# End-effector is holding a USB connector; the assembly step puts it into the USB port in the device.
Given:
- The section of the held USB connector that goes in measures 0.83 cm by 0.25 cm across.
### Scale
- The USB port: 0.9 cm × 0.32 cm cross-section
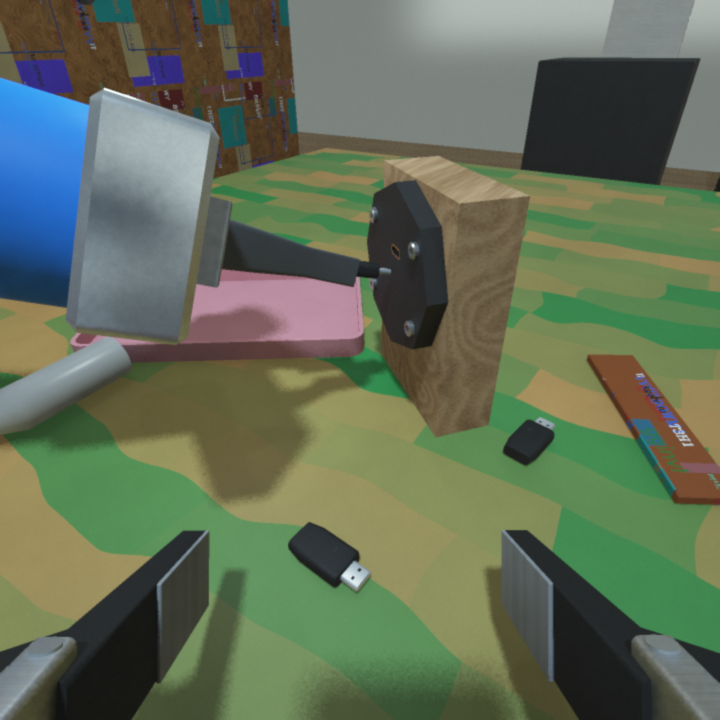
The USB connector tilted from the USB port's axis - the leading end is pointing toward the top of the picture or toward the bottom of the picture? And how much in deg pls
Down, 12.5 degrees

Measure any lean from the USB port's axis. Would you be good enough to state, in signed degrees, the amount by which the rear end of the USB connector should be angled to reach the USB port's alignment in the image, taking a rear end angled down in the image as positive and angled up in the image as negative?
+12.5°

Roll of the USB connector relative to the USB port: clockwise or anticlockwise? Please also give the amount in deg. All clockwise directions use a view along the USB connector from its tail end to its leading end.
Anticlockwise, 16.7 degrees

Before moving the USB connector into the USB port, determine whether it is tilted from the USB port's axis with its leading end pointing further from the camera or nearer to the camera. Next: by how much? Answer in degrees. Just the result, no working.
Further, 8.8 degrees

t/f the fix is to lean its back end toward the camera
false

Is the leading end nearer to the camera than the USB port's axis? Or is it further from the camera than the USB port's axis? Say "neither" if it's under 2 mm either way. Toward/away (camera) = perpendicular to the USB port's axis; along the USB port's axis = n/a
Further

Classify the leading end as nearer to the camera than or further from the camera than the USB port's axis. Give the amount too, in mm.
Further, 8.4 mm

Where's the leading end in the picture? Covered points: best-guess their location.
(387, 271)

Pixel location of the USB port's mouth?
(395, 251)

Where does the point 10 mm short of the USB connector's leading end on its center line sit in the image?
(366, 269)

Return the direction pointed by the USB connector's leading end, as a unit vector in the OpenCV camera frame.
[0.91, 0.02, 0.42]

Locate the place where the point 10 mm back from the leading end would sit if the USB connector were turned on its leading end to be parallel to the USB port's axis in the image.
(365, 274)

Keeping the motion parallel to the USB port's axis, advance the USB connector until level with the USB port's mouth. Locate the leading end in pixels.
(391, 271)

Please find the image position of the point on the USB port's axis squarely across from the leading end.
(391, 252)
